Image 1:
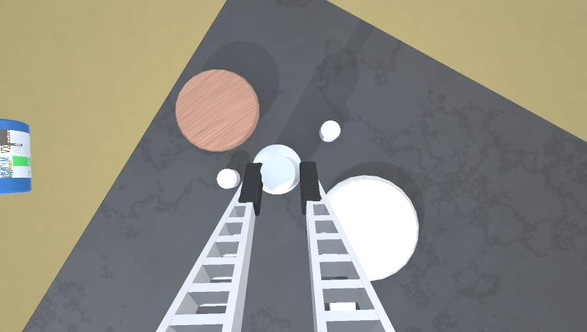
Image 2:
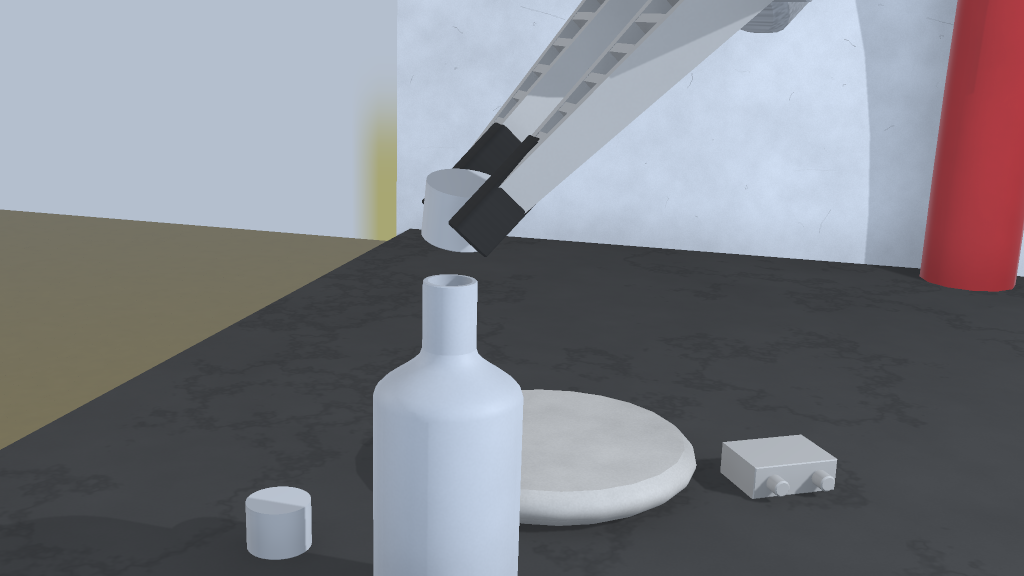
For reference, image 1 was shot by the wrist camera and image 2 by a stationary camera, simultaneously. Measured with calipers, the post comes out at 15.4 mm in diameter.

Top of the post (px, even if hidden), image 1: [273, 167]
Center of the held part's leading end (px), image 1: [284, 173]
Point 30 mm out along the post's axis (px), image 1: [269, 165]
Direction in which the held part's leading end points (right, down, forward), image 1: [0.22, 0.02, 0.97]
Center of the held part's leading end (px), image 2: [458, 236]
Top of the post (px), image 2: [450, 280]
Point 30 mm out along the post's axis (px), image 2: [451, 174]
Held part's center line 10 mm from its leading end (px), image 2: [462, 204]
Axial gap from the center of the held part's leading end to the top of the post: 10.8 mm
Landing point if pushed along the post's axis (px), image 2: [458, 273]
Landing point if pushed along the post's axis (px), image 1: [285, 173]

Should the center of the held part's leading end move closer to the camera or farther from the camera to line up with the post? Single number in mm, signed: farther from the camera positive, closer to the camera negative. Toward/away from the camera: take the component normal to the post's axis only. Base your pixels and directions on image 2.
-8.7

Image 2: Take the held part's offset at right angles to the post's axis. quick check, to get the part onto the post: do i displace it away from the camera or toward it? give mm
toward the camera, 8.7 mm

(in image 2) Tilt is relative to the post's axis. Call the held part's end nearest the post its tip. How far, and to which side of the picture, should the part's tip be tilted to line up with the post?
5° to the right

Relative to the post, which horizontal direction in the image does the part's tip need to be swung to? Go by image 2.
Right

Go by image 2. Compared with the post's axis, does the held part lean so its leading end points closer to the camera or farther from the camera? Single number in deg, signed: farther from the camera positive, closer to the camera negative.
13

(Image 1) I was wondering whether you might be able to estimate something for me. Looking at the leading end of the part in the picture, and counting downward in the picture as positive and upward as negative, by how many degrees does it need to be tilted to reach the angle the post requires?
+2°
